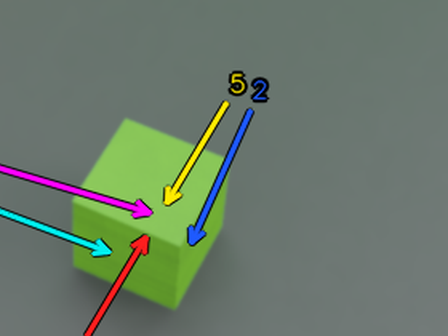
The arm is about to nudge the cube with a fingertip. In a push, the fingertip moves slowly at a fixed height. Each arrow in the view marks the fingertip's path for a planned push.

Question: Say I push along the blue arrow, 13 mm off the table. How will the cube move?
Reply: It slides, and turns clockwise by about 40° (seen from above).
